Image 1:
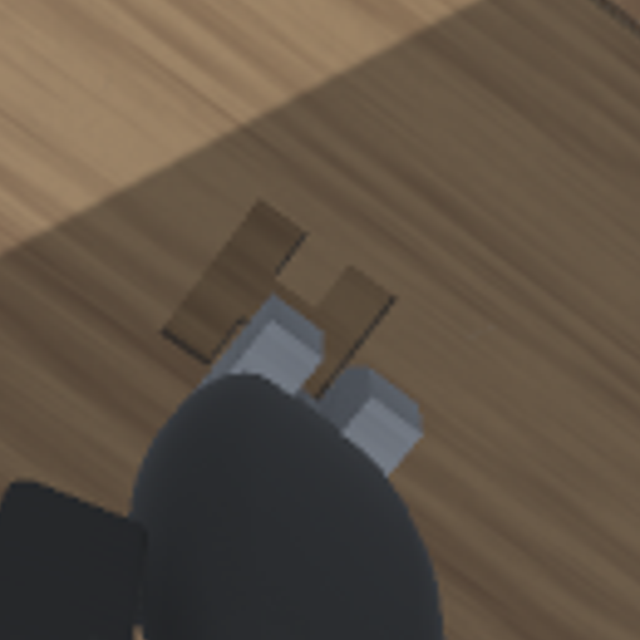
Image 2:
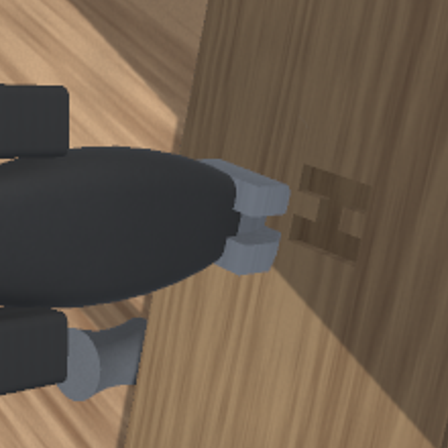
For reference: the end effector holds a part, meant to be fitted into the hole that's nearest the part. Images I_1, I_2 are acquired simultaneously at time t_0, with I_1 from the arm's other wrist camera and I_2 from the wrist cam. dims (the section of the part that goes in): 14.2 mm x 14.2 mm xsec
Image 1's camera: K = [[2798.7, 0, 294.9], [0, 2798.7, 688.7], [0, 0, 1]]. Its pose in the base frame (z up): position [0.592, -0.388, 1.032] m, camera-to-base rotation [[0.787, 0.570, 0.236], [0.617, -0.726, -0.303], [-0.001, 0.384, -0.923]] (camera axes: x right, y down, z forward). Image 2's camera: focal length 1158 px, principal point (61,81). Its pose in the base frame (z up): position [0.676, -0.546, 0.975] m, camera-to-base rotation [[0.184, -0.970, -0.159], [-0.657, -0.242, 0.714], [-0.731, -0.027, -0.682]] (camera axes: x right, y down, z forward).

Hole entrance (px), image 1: (277,316)
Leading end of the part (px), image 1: (288,405)
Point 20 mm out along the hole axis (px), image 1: (276,383)
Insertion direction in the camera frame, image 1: [0.00, -0.38, 0.92]
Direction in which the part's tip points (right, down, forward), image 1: [0.00, -0.38, 0.92]
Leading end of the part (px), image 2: (258,212)
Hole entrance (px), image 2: (329,214)
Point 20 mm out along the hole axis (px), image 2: (259,220)
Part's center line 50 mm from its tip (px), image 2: (28,231)
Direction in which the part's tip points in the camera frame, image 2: [0.73, 0.03, 0.68]
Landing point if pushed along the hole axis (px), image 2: (333,206)
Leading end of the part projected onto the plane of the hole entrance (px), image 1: (289,332)
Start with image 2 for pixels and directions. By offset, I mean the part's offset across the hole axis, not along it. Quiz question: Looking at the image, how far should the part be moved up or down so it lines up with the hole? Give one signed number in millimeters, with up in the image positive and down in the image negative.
-1.3 mm
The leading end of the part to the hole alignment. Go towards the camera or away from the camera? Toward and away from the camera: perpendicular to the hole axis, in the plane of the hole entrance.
Away
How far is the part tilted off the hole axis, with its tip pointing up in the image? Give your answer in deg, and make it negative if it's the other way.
0.0
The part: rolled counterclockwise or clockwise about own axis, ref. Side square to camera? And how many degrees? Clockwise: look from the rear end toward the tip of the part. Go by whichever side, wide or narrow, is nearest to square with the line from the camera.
Clockwise, 22.5°
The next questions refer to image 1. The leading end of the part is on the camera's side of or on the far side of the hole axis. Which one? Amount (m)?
Far side, 0.0014 m
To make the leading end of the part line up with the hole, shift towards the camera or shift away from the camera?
Towards
